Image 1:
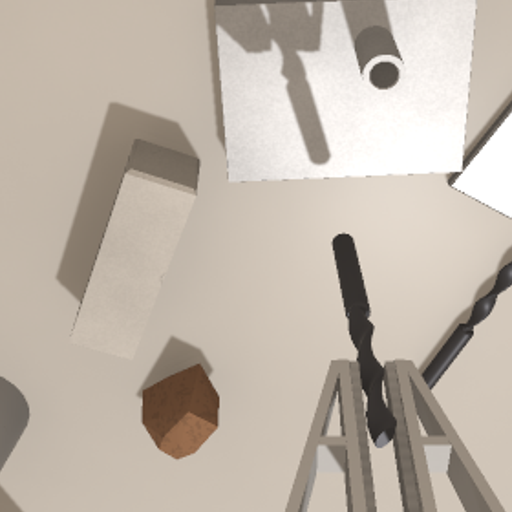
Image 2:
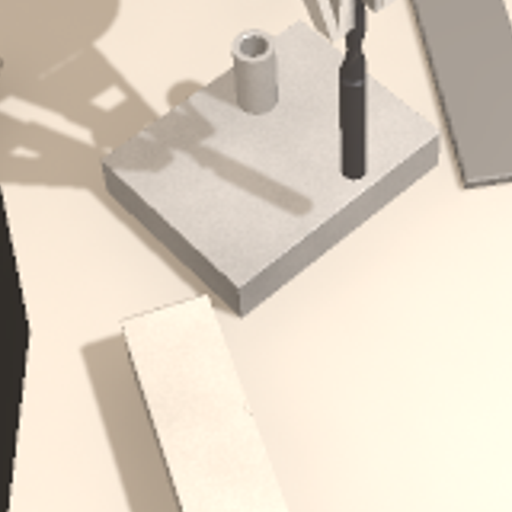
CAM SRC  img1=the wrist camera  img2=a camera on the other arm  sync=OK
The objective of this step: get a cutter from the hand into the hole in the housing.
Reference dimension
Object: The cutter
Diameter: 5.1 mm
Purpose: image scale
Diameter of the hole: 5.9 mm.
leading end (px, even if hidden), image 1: x=342, y=241
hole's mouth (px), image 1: x=384, y=75
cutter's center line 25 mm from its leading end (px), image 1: x=356, y=306
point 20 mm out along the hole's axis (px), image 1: x=398, y=117
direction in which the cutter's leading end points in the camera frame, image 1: [-0.04, -0.48, 0.87]
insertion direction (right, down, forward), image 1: [-0.02, -0.52, 0.85]
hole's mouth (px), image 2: x=253, y=45
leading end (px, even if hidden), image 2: x=353, y=171
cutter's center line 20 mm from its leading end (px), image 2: x=353, y=103
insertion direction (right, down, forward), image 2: [0.03, 0.58, 0.81]
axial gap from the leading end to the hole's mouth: 2.4 mm
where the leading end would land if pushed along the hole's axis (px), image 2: x=353, y=178
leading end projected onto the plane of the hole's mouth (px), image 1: x=341, y=236
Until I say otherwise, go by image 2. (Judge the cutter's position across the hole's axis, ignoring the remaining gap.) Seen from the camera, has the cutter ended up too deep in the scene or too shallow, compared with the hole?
Too shallow
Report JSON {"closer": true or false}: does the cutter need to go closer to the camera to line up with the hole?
{"closer": false}
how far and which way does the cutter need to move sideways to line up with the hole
19.3 mm left
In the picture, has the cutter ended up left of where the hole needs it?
No
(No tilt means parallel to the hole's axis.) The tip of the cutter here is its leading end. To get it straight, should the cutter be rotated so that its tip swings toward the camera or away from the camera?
Away from the camera
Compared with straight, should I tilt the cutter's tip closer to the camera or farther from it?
Farther from the camera.
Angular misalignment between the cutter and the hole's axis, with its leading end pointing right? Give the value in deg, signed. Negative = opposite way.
0.3
